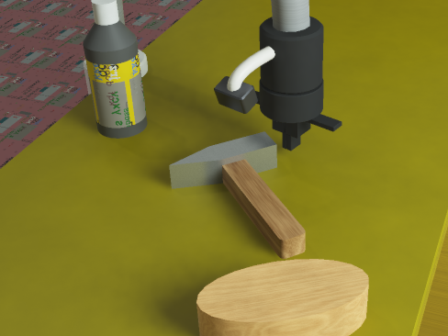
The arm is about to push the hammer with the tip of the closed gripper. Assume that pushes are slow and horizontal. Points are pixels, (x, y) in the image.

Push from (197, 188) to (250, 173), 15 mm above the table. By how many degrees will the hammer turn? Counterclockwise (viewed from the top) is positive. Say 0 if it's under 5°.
35
